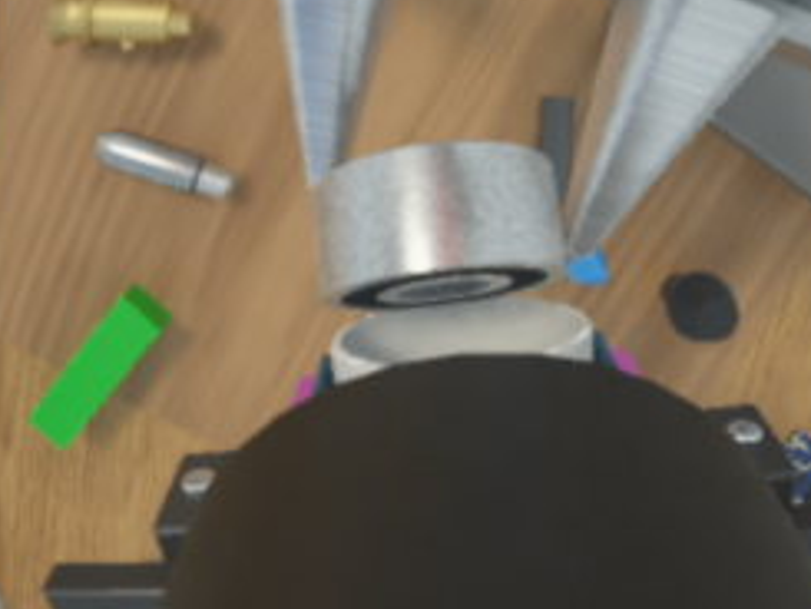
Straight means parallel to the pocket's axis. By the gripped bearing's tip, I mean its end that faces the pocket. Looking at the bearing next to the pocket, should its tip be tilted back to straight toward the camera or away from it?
Its tip should be tilted back away from the camera.

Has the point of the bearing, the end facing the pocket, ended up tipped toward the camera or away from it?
Toward the camera

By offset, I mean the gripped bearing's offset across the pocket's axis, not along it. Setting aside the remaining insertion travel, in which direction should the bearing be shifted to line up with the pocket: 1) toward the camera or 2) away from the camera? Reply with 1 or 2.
2

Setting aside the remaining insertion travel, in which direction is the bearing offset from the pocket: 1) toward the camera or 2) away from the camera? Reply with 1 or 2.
1

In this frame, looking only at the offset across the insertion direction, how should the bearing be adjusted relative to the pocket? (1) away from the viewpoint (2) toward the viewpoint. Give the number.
1

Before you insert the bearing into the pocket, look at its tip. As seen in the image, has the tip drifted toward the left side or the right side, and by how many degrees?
The right side, 2 degrees

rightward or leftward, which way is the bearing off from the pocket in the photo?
leftward

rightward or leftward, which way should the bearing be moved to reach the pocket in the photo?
rightward
